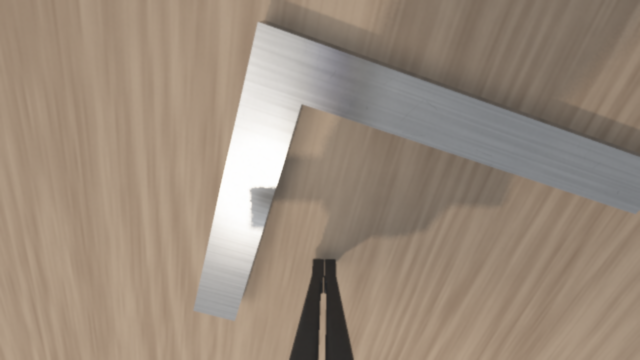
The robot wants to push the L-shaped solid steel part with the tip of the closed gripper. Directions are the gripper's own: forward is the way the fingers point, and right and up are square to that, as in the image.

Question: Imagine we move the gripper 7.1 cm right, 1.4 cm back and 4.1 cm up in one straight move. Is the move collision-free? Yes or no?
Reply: Yes
